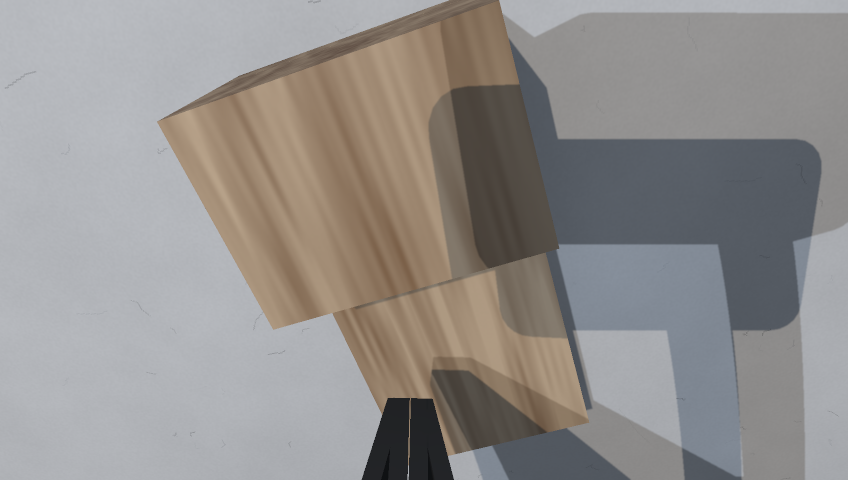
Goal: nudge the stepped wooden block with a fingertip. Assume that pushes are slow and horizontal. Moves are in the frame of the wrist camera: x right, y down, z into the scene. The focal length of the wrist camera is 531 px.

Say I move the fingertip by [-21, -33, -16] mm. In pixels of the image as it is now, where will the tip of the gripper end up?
[286, 246]

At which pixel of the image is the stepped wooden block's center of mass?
[412, 227]

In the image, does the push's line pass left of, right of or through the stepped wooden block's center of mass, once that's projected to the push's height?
Left of it

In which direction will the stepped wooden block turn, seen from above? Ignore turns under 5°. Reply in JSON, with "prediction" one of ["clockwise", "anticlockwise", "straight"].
{"prediction": "clockwise"}
